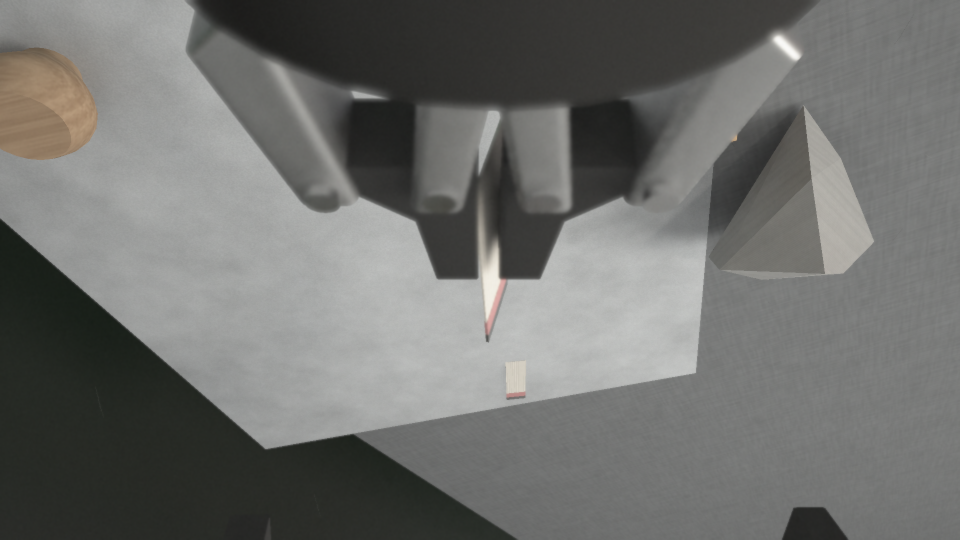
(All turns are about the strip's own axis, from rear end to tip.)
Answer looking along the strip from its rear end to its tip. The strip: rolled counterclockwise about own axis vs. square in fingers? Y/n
No
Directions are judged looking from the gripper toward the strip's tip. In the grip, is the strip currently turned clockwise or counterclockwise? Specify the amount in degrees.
Clockwise, 17 deg
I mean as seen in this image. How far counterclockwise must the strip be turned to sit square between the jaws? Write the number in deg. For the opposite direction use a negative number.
17
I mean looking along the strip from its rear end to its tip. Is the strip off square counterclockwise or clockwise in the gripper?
Clockwise
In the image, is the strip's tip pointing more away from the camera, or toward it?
Away
